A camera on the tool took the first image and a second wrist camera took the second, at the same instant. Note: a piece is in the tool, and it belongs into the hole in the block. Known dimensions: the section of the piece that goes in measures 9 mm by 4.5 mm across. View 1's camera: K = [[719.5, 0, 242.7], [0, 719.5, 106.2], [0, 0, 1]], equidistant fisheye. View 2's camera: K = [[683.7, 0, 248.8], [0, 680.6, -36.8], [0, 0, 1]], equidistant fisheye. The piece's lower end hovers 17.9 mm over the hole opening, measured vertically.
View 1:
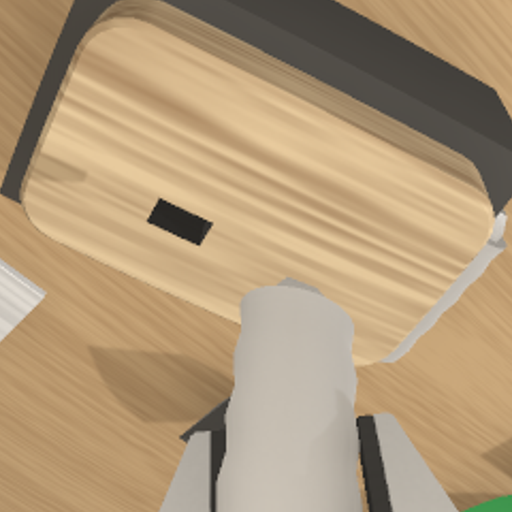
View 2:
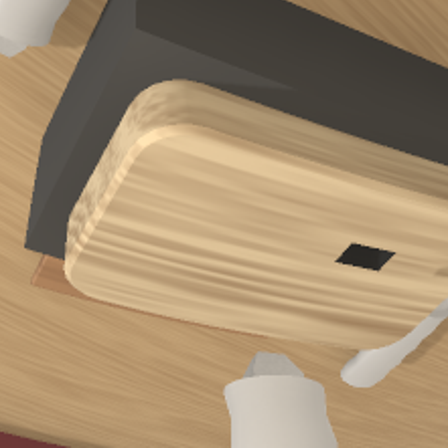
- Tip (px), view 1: x=298, y=287
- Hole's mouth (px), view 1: x=179, y=222
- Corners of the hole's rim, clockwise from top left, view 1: x=159, y=197, x=213, y=223, x=199, y=246, x=146, y=221
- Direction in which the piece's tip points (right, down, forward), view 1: [0.08, -0.43, 0.90]
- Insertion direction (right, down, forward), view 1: [0.08, -0.43, 0.90]
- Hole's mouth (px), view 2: x=365, y=257
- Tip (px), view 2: x=268, y=356
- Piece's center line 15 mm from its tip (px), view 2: x=283, y=435
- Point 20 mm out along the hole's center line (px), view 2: x=394, y=345
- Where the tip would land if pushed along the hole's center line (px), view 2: x=254, y=274
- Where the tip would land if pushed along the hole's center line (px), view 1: x=300, y=219
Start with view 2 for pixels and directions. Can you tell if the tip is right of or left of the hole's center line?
Left
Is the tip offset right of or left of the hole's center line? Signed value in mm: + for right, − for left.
-20.4
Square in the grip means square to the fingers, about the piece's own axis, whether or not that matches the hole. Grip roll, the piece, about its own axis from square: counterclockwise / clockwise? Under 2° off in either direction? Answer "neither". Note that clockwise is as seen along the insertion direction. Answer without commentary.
Clockwise
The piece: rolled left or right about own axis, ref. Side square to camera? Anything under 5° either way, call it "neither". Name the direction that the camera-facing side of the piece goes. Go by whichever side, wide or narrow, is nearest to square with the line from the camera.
Right
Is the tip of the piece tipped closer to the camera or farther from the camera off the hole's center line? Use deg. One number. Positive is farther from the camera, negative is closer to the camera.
0
